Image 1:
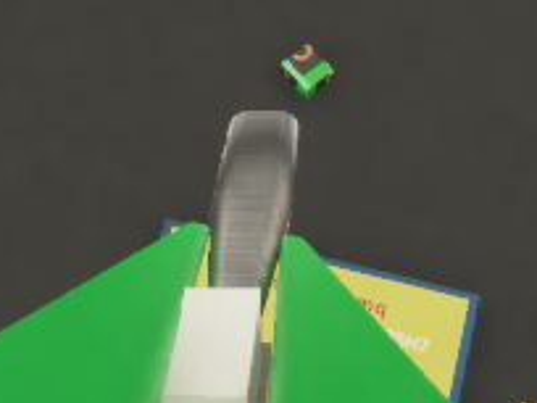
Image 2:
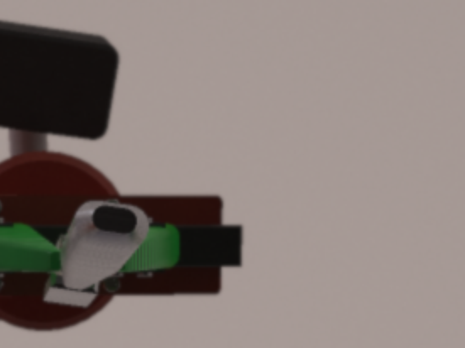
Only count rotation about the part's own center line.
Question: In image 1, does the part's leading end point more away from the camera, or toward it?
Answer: away
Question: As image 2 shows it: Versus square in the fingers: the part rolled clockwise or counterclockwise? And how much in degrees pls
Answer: clockwise, 8 degrees
